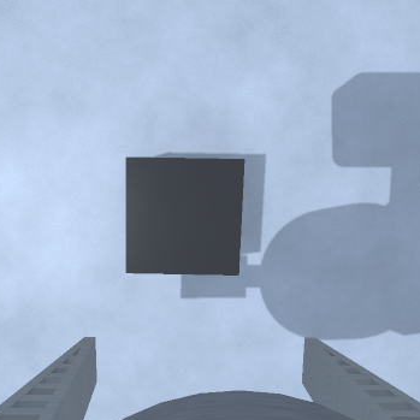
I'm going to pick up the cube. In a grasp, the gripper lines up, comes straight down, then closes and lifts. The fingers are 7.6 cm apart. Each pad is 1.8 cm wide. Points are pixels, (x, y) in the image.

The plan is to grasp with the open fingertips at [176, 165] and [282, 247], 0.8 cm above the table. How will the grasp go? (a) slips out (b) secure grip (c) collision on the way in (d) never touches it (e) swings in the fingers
c
